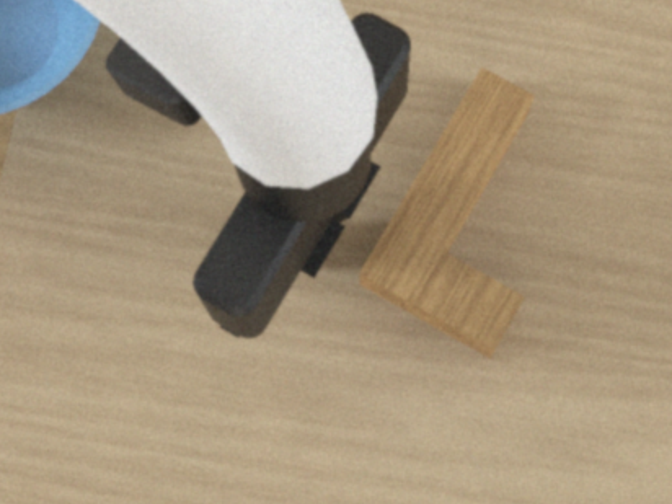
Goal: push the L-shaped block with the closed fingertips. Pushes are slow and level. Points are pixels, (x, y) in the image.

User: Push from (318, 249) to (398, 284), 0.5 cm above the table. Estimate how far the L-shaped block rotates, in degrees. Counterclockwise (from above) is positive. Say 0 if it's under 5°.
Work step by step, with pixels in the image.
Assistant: In the image, it goes mostly right.
The center of mass is at (452, 221). Projected to the push's height, it's at (451, 225).
The push's line passes below the center of mass.
Pushing right, below the center of mass, turns it counterclockwise.
Answer: 15
